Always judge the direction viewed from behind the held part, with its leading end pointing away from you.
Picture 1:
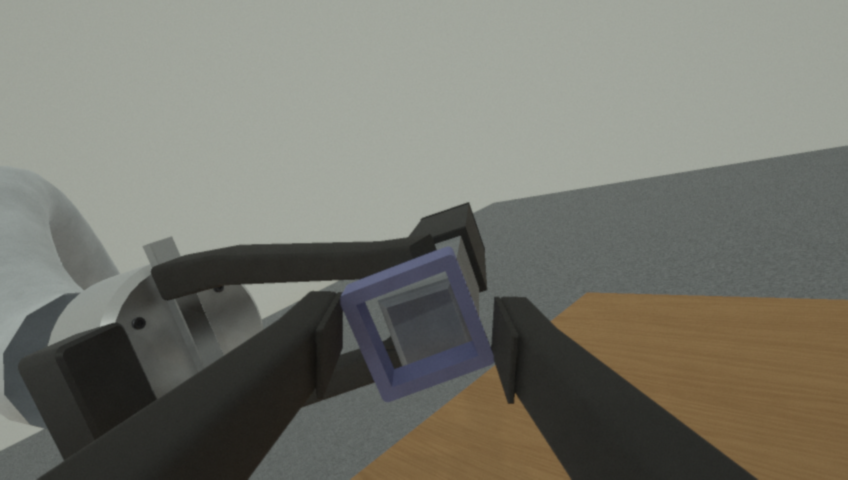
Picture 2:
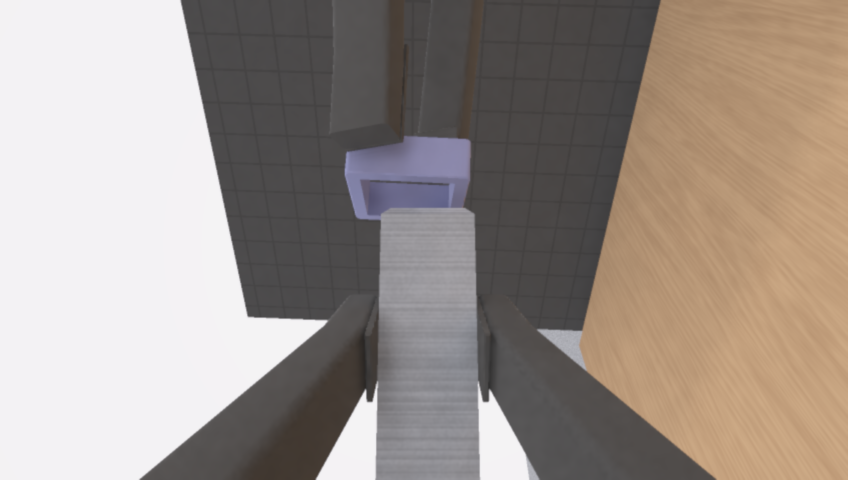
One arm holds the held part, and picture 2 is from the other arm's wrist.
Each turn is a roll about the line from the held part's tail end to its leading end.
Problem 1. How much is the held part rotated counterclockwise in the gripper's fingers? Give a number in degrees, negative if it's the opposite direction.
23
